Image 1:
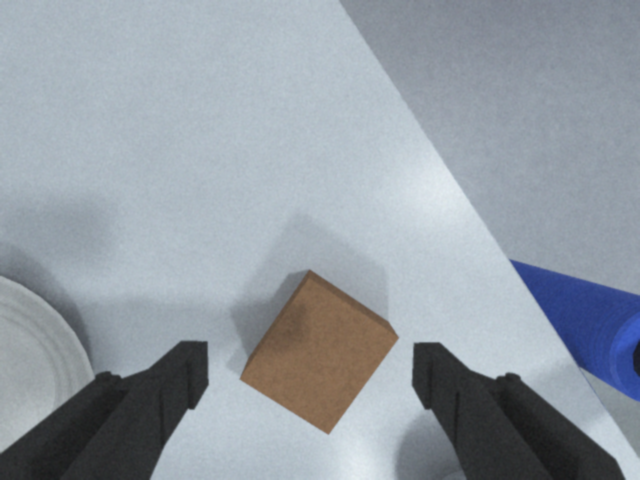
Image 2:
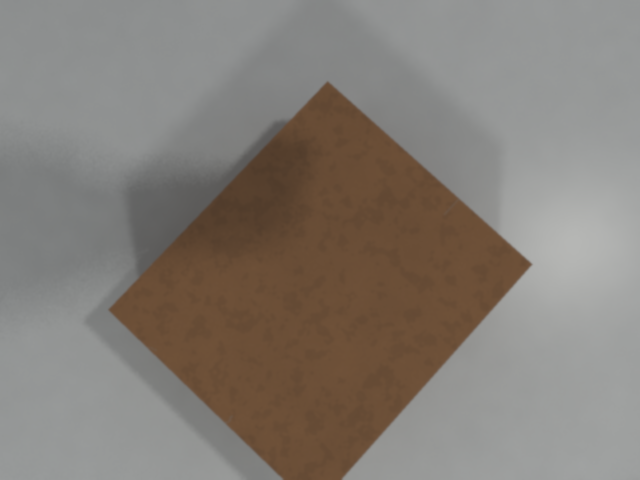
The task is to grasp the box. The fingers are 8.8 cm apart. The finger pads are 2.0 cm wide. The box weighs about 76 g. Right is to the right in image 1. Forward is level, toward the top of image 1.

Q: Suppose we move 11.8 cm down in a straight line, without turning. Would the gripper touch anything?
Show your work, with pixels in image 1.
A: Path of the gripper's tip: (311, 363) to (311, 291)
Height above the table: 14.9 cm to 3.1 cm
Nothing is in the way.
Answer: No.
